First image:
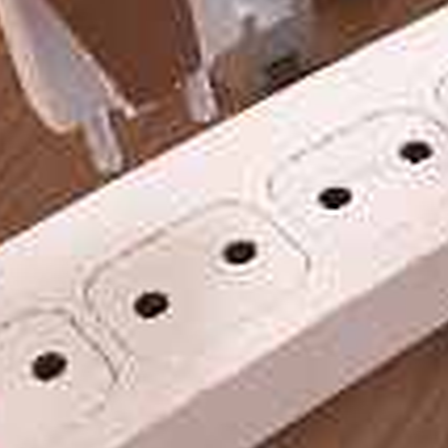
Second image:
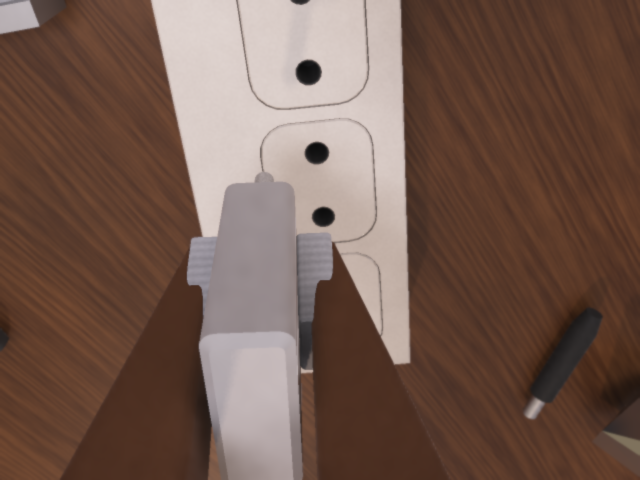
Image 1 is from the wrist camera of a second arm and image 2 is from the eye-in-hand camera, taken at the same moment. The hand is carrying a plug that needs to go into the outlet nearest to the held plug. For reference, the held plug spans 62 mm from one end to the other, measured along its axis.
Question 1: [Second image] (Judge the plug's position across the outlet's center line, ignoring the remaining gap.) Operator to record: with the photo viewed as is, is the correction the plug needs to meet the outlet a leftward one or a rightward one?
Rightward
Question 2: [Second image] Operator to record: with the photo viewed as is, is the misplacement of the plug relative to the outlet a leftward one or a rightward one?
Leftward
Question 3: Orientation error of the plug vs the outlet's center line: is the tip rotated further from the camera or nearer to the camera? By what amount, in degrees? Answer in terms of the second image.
Nearer, 3 deg
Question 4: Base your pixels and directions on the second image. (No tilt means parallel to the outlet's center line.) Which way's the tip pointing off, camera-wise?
Toward the camera.
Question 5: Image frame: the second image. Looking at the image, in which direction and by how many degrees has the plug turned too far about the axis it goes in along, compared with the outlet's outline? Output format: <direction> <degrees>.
clockwise 4
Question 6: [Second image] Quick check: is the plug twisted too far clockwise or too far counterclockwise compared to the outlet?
clockwise
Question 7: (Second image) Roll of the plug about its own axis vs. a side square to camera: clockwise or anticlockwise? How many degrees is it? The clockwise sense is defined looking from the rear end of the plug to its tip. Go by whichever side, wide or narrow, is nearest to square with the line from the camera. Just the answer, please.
Anticlockwise, 6 deg
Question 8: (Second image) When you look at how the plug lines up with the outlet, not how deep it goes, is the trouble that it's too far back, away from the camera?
No
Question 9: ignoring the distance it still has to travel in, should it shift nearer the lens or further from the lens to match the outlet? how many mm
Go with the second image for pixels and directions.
further from the lens, 3 mm
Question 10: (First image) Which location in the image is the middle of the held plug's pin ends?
[157, 140]
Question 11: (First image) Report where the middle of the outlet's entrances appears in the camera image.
[196, 277]
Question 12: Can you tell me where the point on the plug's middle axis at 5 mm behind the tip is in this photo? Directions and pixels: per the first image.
[151, 118]
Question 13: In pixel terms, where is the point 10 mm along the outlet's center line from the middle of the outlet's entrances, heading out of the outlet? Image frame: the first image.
[186, 236]
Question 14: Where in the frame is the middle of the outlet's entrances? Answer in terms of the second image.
[320, 185]
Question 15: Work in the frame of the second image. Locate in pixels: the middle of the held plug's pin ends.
[267, 214]
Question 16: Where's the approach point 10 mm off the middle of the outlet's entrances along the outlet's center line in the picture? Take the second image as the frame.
[321, 203]
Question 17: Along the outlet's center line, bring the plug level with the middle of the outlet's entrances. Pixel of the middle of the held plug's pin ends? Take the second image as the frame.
[269, 175]
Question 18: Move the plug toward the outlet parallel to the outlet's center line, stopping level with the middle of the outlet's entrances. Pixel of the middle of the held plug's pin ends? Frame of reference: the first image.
[178, 229]
